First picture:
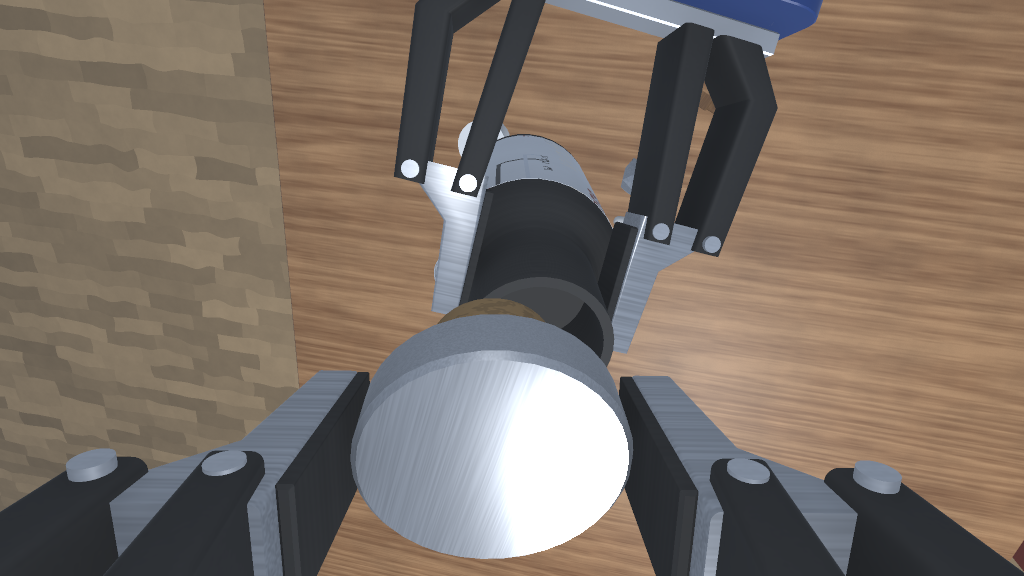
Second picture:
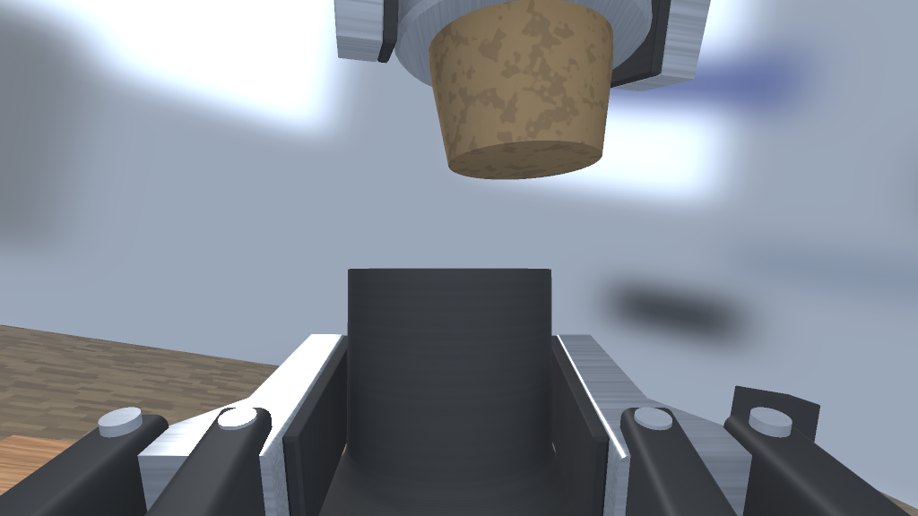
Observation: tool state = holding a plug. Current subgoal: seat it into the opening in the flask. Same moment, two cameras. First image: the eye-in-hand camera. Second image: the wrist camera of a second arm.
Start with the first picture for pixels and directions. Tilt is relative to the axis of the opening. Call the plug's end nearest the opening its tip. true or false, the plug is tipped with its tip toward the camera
true
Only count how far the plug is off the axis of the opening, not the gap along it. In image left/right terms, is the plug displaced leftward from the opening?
Yes
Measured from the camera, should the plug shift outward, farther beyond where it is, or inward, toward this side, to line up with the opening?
Outward
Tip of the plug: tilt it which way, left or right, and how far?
2° to the right
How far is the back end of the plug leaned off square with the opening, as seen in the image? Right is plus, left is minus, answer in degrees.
2°
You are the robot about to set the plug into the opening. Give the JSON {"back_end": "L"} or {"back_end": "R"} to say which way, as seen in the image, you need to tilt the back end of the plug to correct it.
{"back_end": "L"}
